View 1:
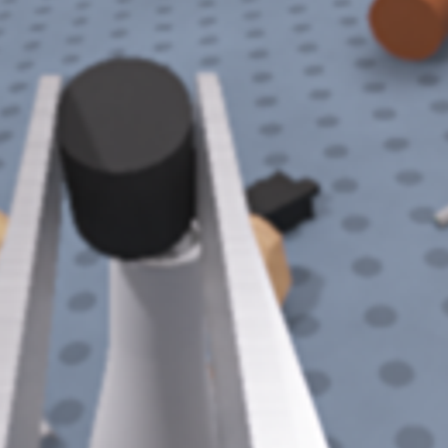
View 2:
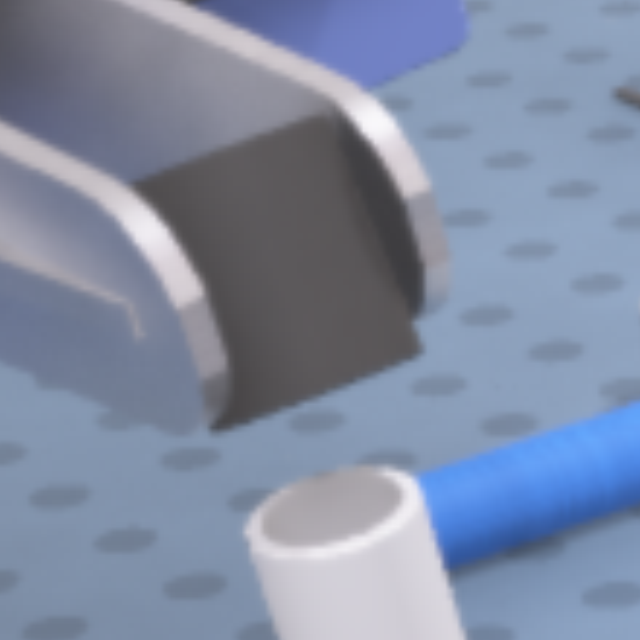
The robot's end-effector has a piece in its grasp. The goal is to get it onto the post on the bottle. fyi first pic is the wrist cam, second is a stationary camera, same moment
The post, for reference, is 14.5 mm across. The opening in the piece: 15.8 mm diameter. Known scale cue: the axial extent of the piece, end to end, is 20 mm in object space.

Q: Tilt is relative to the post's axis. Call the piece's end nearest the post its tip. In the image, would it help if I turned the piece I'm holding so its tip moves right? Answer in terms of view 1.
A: No
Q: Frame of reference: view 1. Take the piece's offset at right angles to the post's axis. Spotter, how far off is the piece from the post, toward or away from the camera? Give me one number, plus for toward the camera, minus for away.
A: +4 mm
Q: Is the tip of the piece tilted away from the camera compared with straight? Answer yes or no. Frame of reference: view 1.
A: yes
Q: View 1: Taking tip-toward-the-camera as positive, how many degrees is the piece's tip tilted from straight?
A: -24 degrees
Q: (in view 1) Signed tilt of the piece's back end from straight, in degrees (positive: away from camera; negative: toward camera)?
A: -24°
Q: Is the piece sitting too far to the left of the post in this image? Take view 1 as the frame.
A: Yes
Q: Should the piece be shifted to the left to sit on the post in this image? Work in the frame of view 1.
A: No
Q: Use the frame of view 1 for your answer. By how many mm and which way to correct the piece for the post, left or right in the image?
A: 4 mm right
